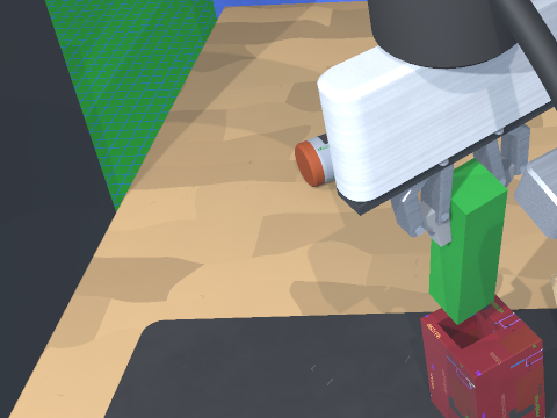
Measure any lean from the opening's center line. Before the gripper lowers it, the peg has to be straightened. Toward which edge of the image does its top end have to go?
Left

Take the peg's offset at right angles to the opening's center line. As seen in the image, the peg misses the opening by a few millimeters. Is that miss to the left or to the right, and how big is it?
To the left, 2.4 mm

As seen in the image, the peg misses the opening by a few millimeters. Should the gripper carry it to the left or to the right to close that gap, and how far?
To the right, 2.4 mm

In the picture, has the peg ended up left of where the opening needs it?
Yes

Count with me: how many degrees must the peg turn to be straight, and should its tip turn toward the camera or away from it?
14.1 degrees, toward the camera.

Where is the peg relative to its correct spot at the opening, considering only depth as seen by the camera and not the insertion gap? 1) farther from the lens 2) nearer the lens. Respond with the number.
2

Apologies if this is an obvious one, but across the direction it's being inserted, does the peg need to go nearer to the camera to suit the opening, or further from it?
further

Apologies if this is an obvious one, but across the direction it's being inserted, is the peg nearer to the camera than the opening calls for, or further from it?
nearer

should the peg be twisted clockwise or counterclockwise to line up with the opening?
clockwise

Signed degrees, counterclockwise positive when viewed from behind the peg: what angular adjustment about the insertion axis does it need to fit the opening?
-5.3

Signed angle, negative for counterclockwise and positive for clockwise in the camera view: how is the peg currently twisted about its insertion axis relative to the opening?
-5.3°
